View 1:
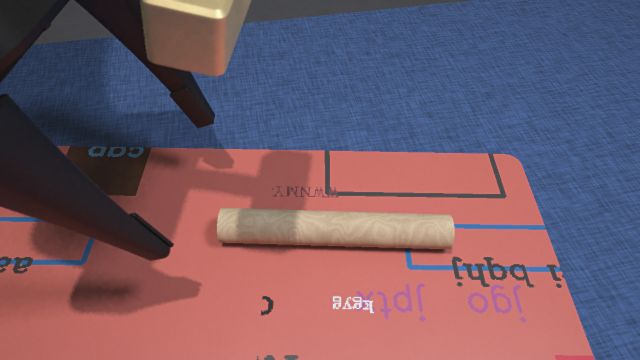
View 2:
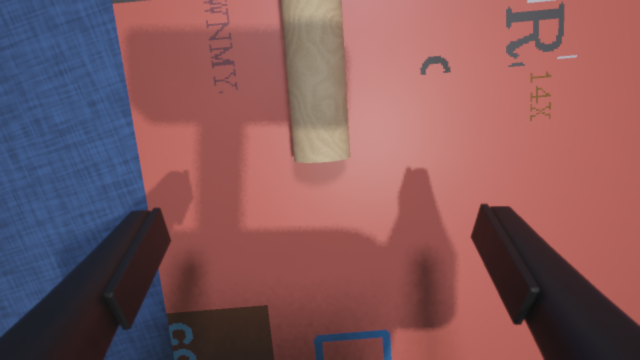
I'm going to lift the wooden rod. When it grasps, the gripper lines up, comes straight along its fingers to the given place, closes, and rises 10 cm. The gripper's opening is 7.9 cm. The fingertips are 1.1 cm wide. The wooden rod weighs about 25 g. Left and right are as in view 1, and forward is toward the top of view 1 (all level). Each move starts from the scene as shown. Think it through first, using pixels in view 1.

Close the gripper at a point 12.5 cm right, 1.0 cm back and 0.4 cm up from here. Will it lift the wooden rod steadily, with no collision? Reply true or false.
Open fingertips: (440, 264) and (427, 137)
Their height above the table: 5.4 cm
Way in: clear.
Between the pads: nothing. They close 3.4 cm short of it.
Answer: false

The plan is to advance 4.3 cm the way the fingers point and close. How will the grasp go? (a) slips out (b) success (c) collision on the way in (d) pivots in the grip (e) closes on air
Open fingertips: (216, 287) and (244, 172)
Their height above the table: 1.0 cm
Way in: clear.
The fingers overlap it by 1.2 cm from their tips.
Width at the pads: 1.9 cm
Once gripped, the pads press on it head-on.
Weight: about 25 g
Center of mass: (335, 228)
The pads can hold that.
Answer: b

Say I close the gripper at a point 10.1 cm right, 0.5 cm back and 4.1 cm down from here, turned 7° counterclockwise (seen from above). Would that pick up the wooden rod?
Open fingertips: (366, 181) and (383, 297)
Their height above the table: 0.8 cm
Way in: clear.
The fingers overlap it by 1.6 cm from their tips.
Width at the pads: 2.0 cm
Once gripped, the pads press on it about 5° from head-on.
Weight: about 25 g
Center of mass: (335, 228)
The pads can hold that.
Answer: Yes.
